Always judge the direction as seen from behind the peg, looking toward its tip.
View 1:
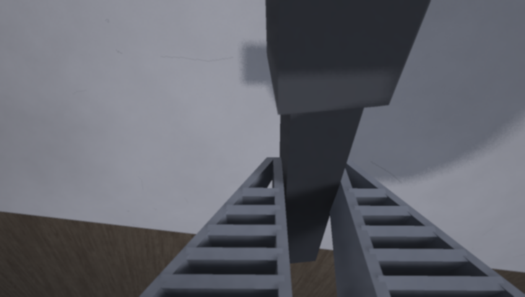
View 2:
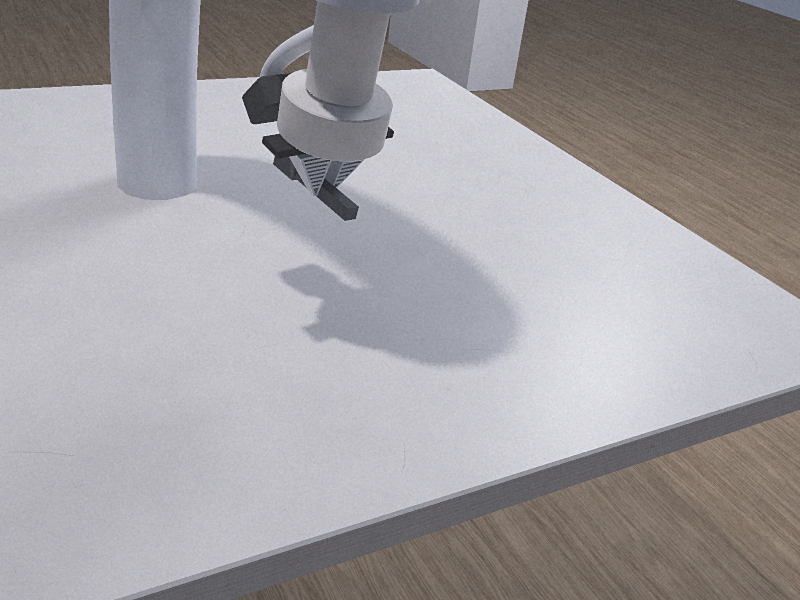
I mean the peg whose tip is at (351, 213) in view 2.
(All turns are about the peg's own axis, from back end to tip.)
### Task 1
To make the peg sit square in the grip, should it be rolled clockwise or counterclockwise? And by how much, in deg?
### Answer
Clockwise, 5°
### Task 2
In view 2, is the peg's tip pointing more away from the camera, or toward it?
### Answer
Toward
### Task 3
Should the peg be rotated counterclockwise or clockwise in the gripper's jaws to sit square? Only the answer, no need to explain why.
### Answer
Clockwise
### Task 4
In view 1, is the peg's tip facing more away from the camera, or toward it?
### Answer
Away
